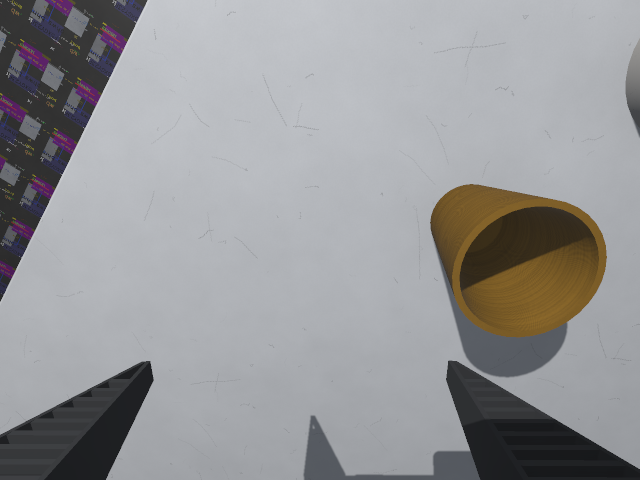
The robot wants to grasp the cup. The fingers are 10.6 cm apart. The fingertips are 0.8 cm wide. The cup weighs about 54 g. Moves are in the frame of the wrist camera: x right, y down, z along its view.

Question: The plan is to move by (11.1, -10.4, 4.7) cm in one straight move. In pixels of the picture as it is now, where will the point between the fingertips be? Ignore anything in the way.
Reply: (536, 120)

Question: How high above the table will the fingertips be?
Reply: 5.7 cm

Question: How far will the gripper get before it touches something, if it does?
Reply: All the way

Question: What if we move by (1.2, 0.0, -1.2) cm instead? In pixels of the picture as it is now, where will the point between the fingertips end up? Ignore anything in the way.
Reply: (334, 383)

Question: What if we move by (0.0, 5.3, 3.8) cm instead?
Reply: (303, 458)

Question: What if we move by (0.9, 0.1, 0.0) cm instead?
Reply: (324, 372)
